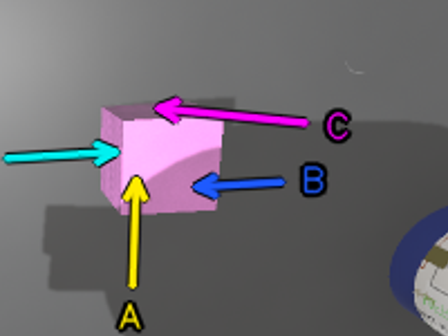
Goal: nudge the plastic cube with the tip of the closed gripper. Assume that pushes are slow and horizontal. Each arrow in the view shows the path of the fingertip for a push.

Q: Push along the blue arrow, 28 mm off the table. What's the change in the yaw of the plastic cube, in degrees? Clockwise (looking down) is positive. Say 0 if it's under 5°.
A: 7
